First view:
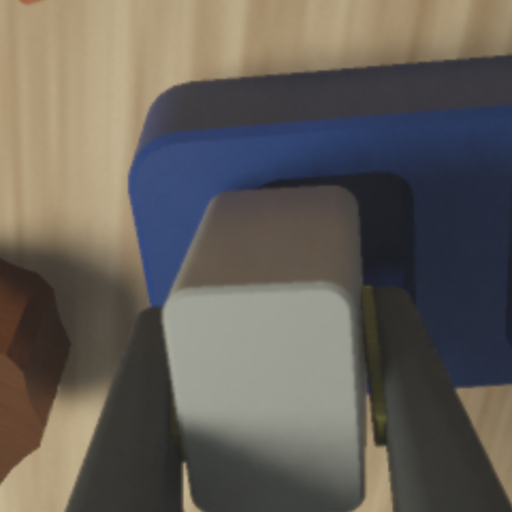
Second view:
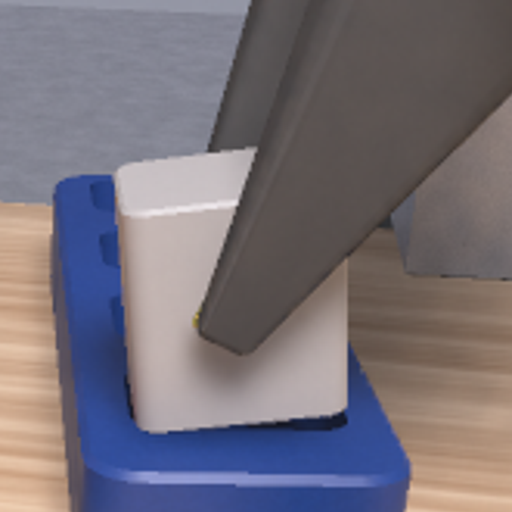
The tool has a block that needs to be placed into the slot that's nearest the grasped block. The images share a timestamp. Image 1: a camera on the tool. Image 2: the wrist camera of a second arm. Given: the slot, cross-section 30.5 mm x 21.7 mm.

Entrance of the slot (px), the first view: (336, 277)
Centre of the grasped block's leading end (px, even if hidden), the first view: (289, 288)
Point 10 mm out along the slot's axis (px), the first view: (339, 316)
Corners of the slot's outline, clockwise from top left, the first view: (245, 182), (413, 168), (416, 361), (268, 372)
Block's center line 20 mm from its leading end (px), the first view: (277, 358)
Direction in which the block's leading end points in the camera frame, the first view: [0.06, -0.45, 0.89]
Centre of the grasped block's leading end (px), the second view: (235, 395)
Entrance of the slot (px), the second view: (232, 398)
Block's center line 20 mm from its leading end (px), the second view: (229, 260)
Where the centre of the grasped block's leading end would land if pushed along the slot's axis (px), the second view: (233, 416)
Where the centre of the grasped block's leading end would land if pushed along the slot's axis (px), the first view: (289, 276)

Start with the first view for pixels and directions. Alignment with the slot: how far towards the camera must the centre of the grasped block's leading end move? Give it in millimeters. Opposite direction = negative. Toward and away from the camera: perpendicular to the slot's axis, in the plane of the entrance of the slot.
-0.5

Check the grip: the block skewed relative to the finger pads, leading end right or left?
Right

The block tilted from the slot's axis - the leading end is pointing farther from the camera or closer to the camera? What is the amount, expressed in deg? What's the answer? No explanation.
7 degrees farther

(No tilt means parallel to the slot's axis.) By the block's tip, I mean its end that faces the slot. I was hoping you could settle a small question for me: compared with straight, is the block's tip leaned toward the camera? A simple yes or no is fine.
No

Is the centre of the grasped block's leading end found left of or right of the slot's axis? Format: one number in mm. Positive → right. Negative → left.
-6.5

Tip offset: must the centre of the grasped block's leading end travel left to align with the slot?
No
